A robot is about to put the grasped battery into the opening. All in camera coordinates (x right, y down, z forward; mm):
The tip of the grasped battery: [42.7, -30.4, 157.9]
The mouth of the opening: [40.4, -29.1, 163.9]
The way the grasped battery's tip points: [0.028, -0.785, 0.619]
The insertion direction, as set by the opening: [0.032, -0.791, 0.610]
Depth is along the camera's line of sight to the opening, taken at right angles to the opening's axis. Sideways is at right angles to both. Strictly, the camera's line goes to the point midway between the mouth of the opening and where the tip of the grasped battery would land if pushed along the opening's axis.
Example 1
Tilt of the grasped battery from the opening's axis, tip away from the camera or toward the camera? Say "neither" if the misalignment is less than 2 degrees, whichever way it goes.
neither

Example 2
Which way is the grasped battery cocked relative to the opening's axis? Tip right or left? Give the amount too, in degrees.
0 degrees

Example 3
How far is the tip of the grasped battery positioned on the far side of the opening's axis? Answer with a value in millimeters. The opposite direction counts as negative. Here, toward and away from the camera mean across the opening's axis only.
-4.4

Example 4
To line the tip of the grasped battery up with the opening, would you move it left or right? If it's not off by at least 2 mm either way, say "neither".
Left
